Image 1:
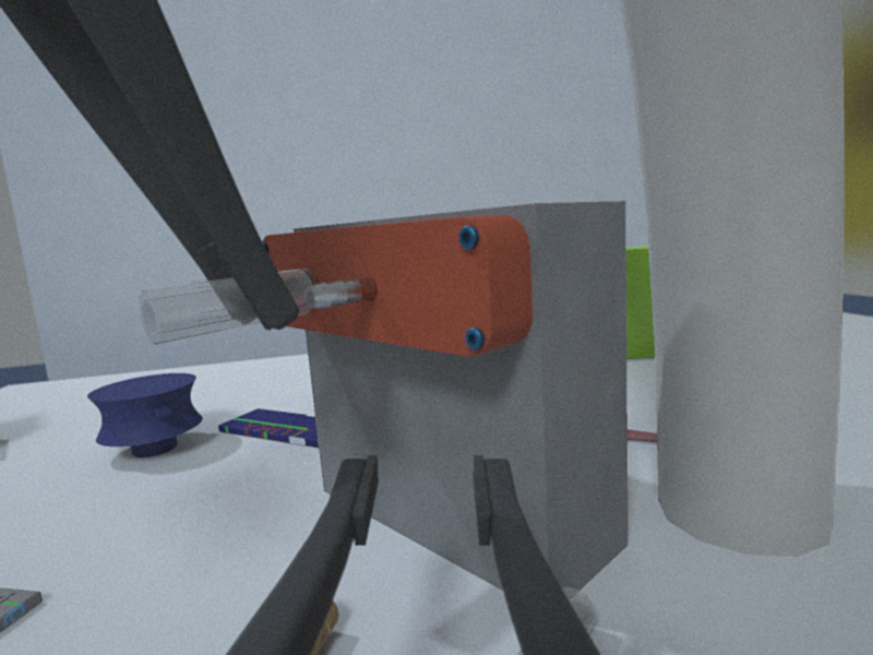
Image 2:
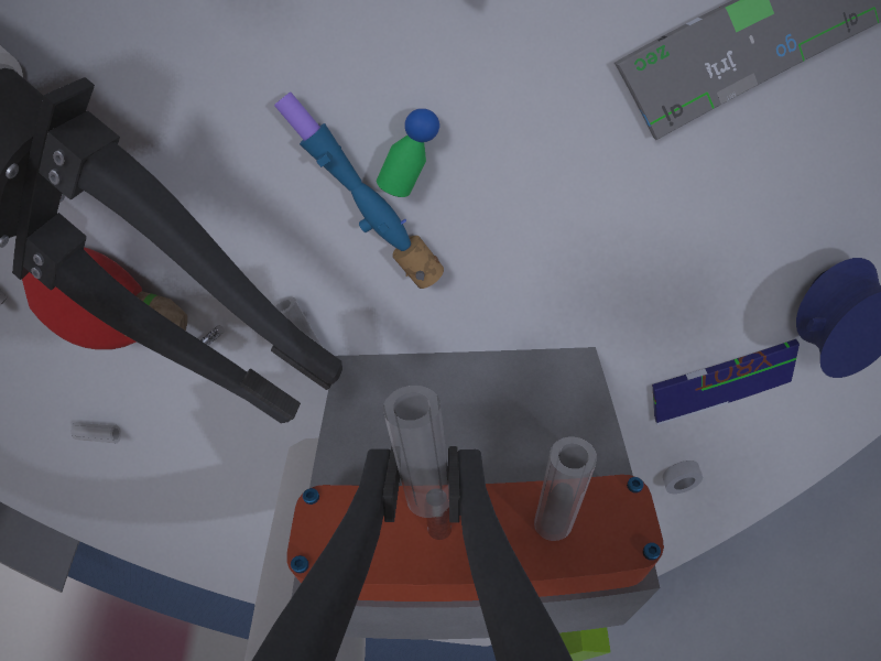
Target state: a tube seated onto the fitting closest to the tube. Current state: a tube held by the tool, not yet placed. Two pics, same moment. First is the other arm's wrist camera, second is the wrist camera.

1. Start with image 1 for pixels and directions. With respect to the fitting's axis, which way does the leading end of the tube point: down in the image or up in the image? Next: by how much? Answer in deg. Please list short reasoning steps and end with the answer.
Leading end at (302,291)
30 mm back along its center line: (196,309)
If it were straight, that would be at (194,306)
The difference has a component of 2.8 px down in the image
At about 4.04 px/mm, that's 2.8 / 4.04 = 0.7 mm
Its rear end leans asin(0.7 / 30) = 1° that way, so its leading end points up in the image
So: Up, 1°

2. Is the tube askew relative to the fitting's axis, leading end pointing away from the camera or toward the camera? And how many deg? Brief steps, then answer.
Leading end at (302,291)
30 mm back along its center line: (196,309)
If it were straight, that would be at (194,306)
The difference has a component of 1.4 px toward the camera
At about 1.41 px/mm, that's 1.4 / 1.41 = 1.0 mm
Its rear end leans asin(1.0 / 30) = 2° that way, so its leading end points away from the camera
So: Away, 2°

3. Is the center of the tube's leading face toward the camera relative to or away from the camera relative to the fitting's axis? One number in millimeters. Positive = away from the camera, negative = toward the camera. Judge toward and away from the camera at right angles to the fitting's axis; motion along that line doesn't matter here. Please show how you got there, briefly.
Image 1: leading end at (302,291), fitting at (309,297)
Image 2: leading end at (429,498), fitting at (436,497)
Let g be the gap along the axis, d the offset away from image 1's camera, and s the offset downward in image 1
s ≈ -2.0 mm
In image 1 it looks 1.8 mm out along the axis: 0.87 g + 0.49 d = 1.8
In image 2 it looks -2.1 mm across the axis (right is positive): 1.0 d - 0.01 s = -2.1
Solving: g = 3.3 mm, d = -2.1 mm
So: -2.1

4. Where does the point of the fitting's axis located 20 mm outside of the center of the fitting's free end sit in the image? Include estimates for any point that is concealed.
(244,307)

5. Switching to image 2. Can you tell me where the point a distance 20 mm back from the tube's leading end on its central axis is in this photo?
(421,459)

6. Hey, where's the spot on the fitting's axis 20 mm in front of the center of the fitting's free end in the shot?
(432,460)

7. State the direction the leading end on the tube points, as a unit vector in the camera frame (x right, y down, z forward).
[0.08, 0.76, 0.64]

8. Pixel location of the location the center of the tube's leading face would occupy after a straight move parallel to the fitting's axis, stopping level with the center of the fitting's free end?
(429,504)

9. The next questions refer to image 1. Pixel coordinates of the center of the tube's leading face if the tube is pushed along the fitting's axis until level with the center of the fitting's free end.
(311,290)
